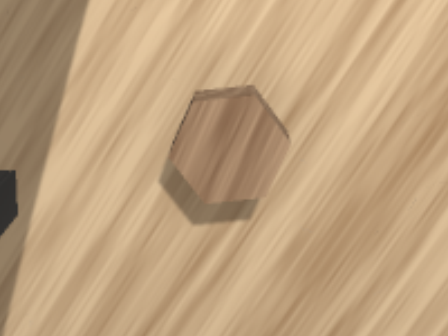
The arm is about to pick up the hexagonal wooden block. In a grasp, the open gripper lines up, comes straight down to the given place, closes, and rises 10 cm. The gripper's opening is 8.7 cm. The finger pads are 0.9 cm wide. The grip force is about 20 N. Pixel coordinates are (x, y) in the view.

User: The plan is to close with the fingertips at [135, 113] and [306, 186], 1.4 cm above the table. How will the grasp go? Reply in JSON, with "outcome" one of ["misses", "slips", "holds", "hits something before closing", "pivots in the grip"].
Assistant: {"outcome": "holds"}
